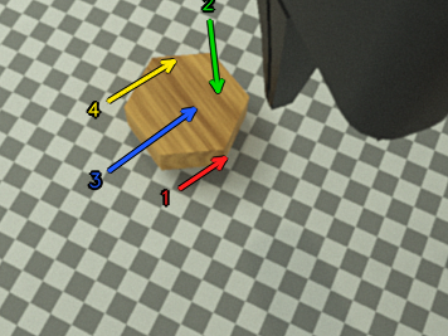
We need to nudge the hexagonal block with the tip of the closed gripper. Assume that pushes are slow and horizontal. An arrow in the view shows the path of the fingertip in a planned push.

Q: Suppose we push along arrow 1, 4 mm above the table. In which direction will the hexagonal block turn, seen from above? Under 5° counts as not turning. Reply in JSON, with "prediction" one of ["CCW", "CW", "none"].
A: {"prediction": "CCW"}
